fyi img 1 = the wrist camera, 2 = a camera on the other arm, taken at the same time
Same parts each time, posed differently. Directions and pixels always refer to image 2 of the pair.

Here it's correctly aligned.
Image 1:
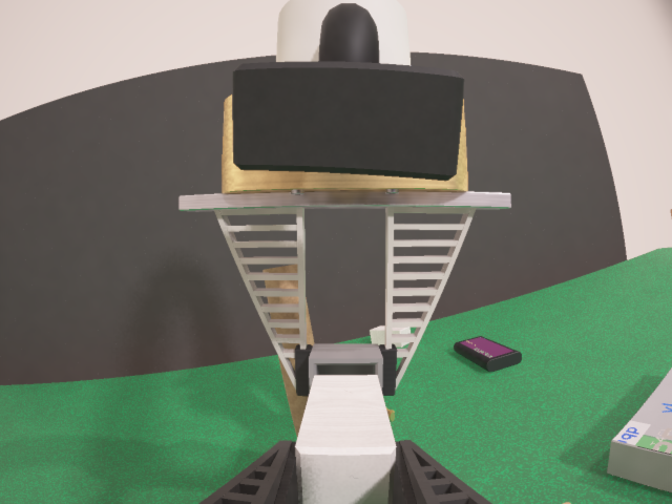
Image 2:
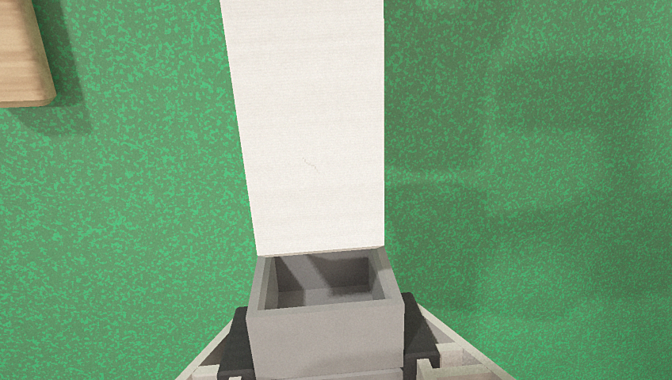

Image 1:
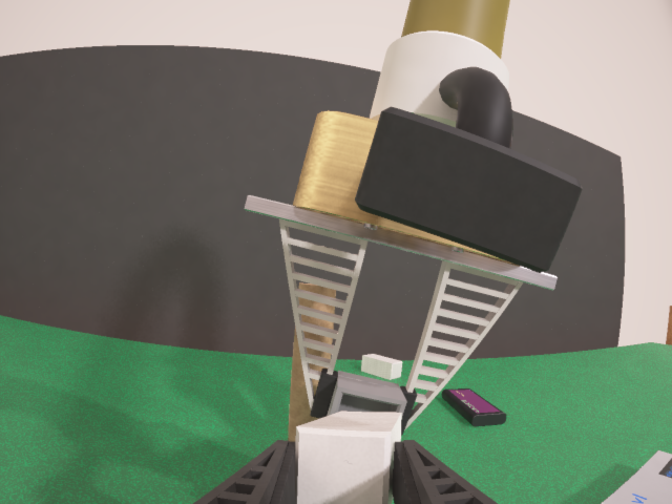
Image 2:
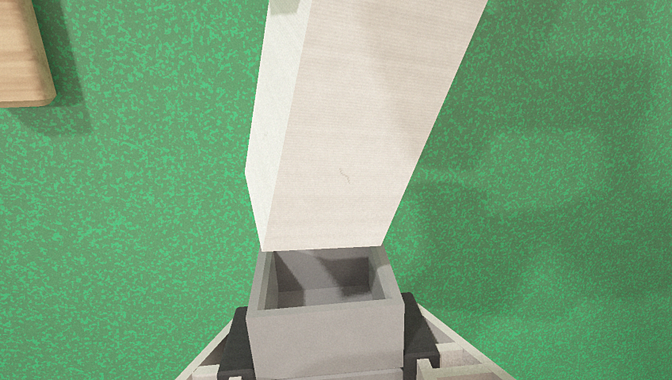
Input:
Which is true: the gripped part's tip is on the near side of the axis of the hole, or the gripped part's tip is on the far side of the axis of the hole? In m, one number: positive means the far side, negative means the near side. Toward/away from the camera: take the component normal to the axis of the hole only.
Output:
-0.0002
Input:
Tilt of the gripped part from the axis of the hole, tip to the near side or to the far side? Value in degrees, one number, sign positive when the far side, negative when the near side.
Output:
14
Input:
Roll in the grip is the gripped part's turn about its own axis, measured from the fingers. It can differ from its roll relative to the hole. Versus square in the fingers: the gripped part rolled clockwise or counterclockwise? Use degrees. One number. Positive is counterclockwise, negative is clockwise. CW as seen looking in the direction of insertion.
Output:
-2
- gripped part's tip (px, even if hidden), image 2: (308,212)

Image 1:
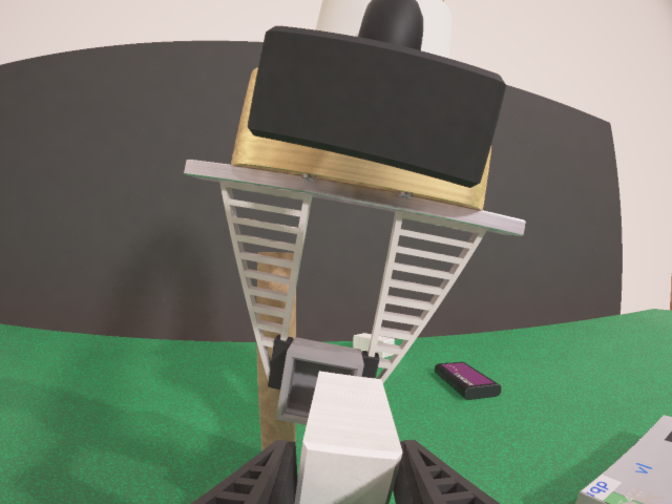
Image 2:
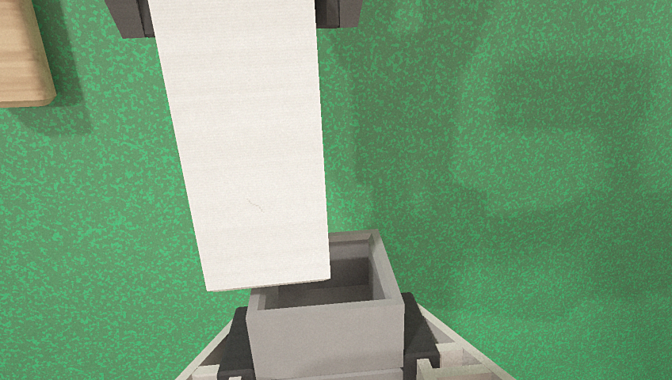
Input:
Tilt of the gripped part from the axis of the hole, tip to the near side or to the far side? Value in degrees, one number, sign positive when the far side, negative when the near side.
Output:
0
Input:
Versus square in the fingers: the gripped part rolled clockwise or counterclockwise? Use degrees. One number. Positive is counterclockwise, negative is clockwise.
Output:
-8
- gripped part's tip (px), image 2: (272,257)

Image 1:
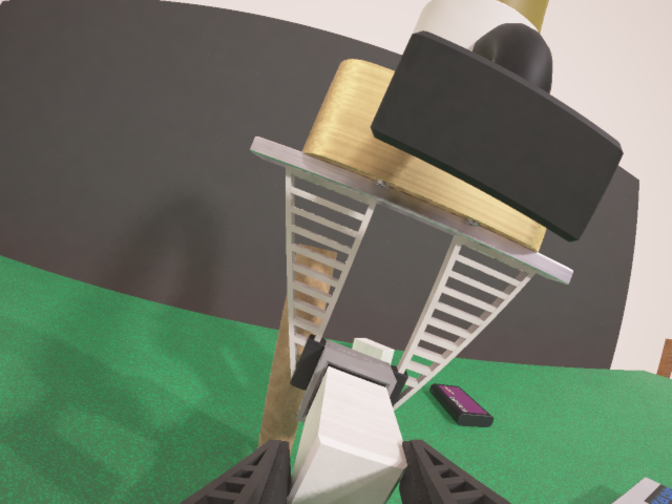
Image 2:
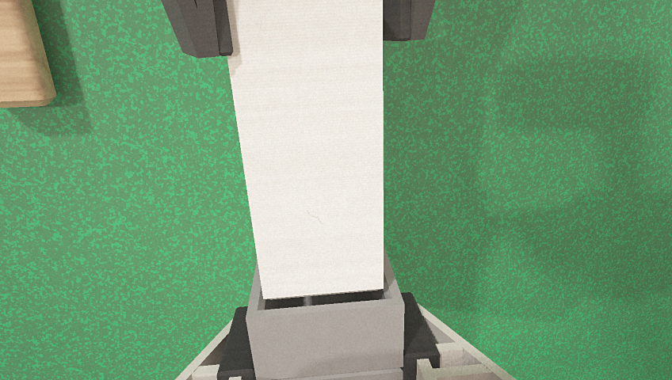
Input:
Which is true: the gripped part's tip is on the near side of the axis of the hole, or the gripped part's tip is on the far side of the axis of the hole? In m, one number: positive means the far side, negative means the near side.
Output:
0.0001
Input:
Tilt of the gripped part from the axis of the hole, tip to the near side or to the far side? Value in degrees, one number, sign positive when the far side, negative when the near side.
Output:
0
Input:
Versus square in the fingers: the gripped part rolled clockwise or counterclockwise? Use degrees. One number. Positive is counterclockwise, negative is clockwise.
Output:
-22
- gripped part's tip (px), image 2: (321,265)

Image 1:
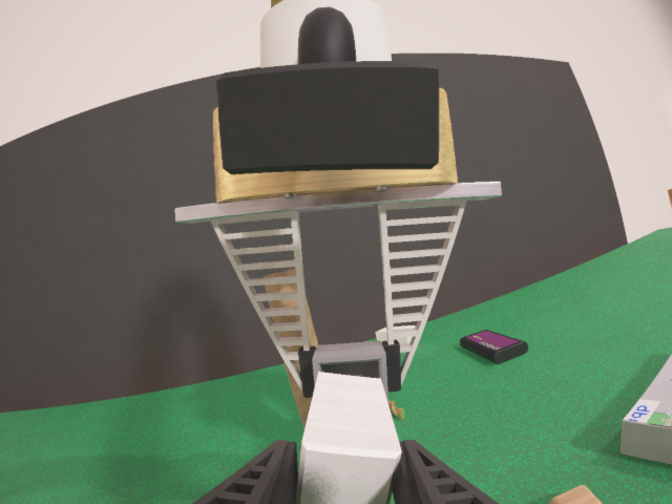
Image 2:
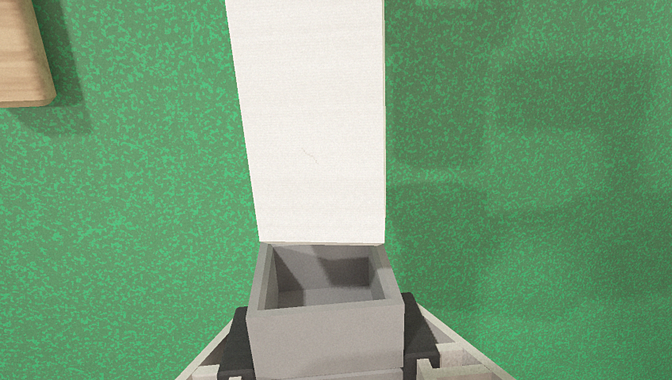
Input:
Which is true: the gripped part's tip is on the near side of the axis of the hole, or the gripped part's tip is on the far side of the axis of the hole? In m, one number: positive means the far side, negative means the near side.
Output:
0.0006
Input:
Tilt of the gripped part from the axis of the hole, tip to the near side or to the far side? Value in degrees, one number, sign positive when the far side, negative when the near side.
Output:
-1
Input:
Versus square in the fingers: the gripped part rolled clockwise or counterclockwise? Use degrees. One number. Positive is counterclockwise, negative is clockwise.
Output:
-7
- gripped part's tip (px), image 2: (330,220)

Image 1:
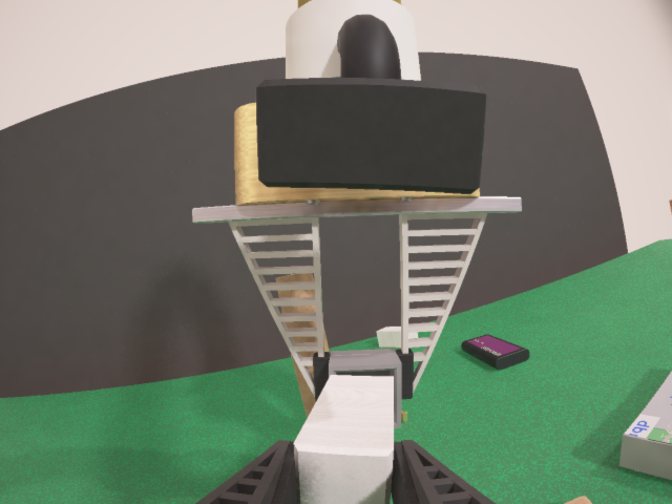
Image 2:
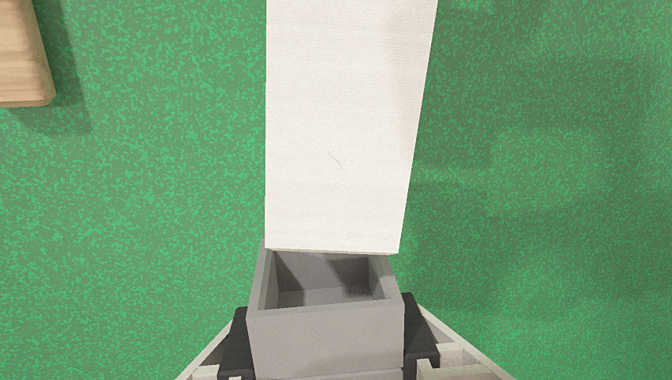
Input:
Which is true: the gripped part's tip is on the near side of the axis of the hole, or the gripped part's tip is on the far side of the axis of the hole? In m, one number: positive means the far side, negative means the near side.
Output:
-0.0029
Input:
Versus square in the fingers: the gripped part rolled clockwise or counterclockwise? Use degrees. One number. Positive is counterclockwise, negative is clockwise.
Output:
0
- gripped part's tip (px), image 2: (329,225)
